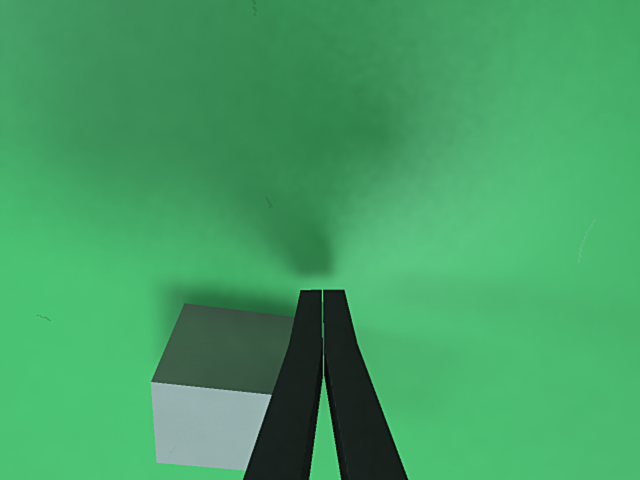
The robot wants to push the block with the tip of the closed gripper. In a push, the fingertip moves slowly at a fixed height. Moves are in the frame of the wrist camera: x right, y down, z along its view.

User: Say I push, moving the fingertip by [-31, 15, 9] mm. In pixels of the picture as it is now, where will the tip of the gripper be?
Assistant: [223, 349]

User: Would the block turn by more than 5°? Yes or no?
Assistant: Yes
